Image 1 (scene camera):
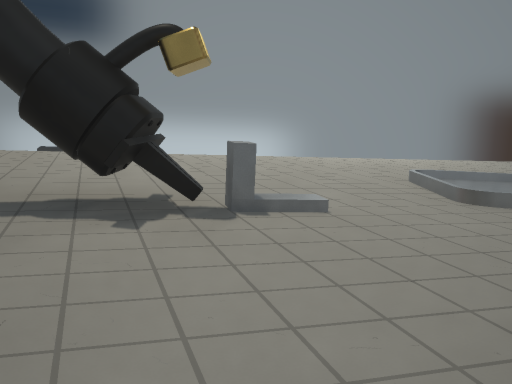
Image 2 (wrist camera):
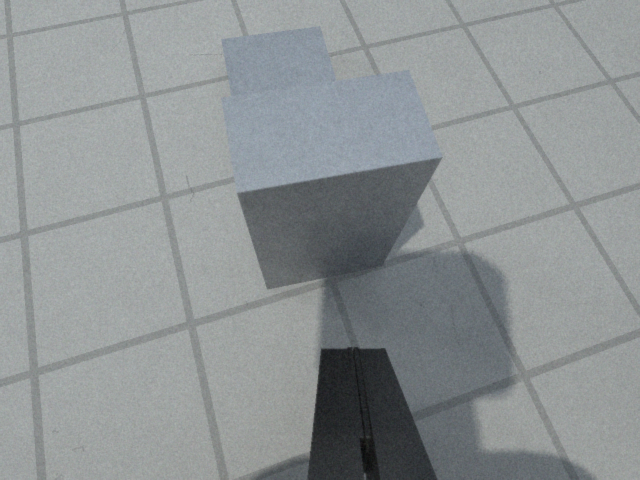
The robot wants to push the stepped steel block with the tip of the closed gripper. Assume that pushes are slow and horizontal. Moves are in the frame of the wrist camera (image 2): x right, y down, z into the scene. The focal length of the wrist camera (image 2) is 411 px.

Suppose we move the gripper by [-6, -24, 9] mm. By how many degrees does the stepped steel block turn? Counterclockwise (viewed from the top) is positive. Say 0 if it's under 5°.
0
